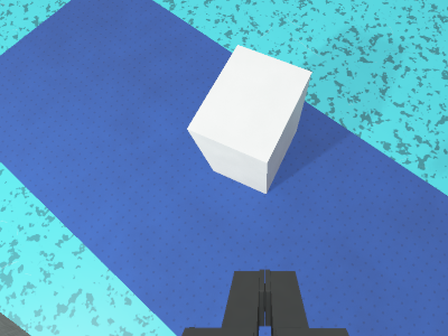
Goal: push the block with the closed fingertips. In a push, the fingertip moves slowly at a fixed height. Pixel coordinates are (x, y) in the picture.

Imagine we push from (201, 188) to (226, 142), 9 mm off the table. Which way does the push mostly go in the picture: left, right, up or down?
up

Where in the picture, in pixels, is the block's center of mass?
(254, 130)

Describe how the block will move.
It slides, and turns clockwise by about 30° (seen from above).
